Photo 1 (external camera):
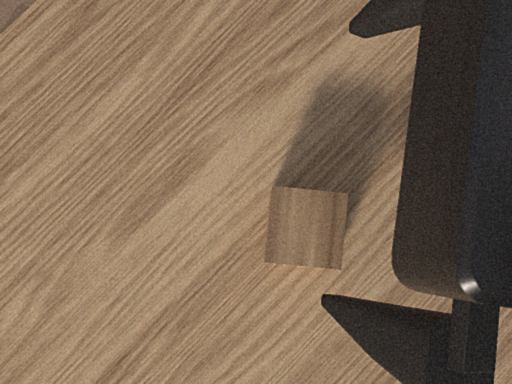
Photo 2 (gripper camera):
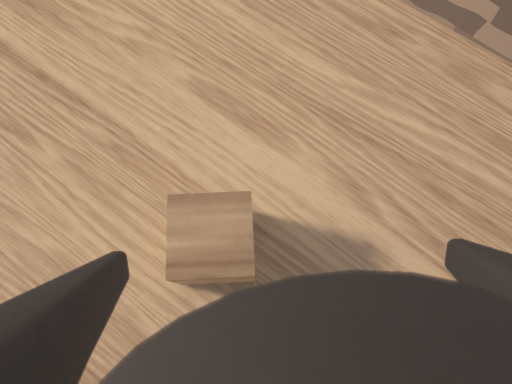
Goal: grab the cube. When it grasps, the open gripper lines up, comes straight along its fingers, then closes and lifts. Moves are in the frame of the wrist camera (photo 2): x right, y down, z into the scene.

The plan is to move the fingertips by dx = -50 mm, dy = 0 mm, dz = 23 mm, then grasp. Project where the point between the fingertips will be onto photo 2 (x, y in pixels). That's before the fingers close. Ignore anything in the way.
(146, 247)

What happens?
It's held firmly, and lifts cleanly.
